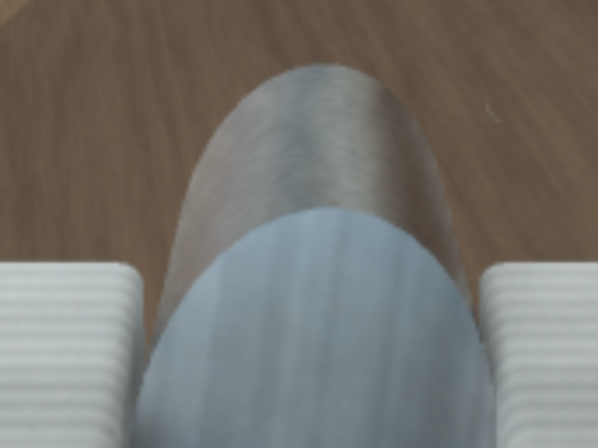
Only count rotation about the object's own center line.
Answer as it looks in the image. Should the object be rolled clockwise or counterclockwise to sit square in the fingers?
Counterclockwise
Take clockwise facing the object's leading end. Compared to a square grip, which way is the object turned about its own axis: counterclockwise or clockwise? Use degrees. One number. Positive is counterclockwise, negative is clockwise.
8
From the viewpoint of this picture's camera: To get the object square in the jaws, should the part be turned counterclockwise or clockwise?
Counterclockwise
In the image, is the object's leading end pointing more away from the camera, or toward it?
Away
